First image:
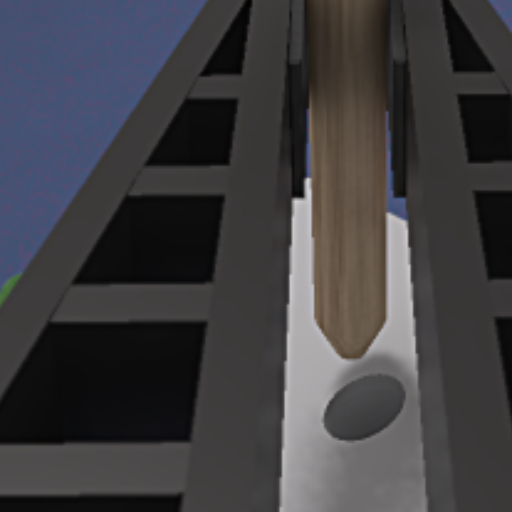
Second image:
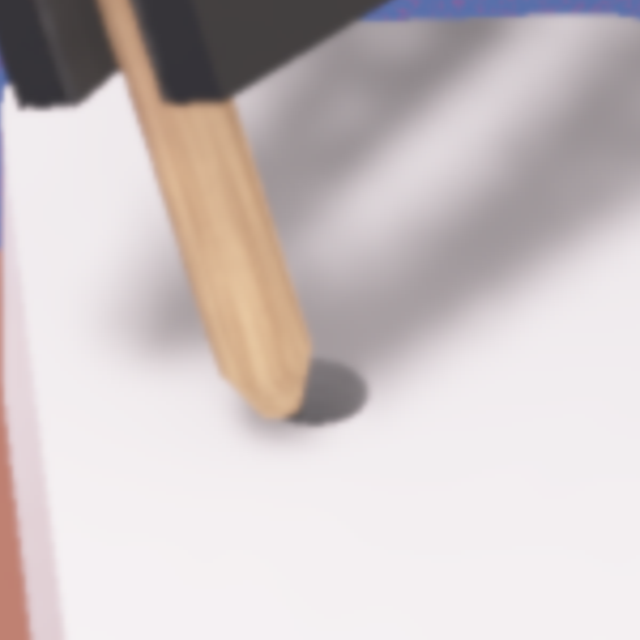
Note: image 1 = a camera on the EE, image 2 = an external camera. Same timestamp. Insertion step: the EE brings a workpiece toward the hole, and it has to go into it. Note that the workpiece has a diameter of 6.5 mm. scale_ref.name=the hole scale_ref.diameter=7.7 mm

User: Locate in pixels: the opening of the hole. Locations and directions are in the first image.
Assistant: (364, 406)
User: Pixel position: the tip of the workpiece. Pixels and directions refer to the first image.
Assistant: (351, 350)
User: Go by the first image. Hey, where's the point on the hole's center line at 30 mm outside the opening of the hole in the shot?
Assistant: (226, 130)
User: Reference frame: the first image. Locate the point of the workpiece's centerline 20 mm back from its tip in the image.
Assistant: (348, 159)
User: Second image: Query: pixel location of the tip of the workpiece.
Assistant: (281, 408)
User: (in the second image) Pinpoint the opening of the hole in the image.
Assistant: (313, 391)
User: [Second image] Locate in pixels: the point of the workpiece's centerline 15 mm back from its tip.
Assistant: (217, 210)
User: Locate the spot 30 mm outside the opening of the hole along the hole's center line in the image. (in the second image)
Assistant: (331, 15)
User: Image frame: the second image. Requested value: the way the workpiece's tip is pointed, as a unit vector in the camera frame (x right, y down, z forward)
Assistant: [0.27, 0.89, 0.36]
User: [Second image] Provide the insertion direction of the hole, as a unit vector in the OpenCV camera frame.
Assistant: [-0.04, 0.85, 0.53]
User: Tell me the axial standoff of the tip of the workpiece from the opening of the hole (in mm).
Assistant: 2.1
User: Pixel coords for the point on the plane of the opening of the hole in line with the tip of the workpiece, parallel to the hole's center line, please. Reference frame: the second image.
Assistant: (279, 433)
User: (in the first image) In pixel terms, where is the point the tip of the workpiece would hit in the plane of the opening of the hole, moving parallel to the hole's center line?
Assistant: (359, 367)
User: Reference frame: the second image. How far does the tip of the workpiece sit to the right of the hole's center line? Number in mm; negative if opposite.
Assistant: -2.1
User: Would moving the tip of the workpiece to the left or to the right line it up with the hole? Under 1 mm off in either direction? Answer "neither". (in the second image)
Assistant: right
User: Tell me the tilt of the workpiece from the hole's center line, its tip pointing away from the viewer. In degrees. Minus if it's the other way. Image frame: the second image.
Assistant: -10
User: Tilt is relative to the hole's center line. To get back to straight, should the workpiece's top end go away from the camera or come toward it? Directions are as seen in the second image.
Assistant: Toward
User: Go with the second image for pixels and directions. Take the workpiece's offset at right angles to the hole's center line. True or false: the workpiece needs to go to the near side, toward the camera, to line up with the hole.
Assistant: False
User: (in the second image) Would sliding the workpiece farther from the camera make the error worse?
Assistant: No
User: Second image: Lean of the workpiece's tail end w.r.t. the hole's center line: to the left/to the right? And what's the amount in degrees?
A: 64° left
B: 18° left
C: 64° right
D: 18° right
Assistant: B
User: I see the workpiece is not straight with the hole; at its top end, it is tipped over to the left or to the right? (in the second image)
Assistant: It is tipped to the left.
